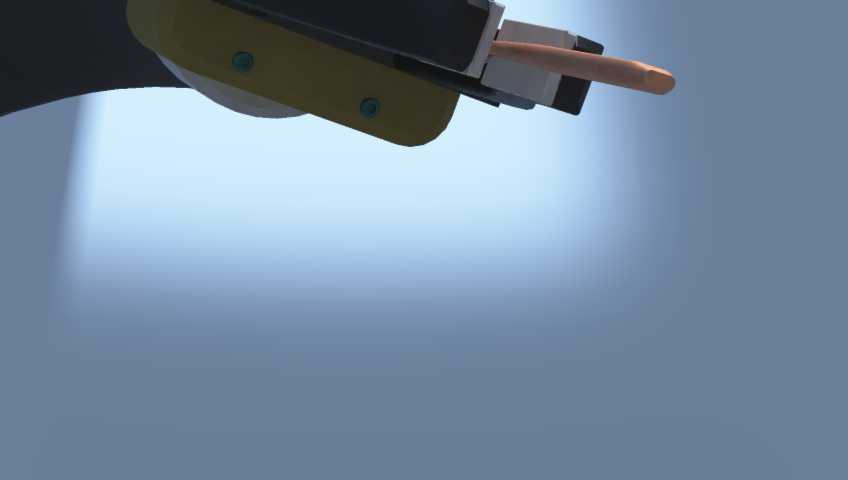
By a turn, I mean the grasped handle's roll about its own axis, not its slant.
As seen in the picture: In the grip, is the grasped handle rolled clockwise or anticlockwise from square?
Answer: Anticlockwise
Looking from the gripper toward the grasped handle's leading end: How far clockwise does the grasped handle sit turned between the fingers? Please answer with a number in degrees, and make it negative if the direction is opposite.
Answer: +4
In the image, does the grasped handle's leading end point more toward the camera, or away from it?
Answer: Toward
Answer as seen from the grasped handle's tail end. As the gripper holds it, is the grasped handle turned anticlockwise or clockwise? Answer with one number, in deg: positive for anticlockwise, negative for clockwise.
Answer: -4
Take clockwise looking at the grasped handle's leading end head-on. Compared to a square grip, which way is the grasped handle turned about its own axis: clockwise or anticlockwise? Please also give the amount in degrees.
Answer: 4° anticlockwise
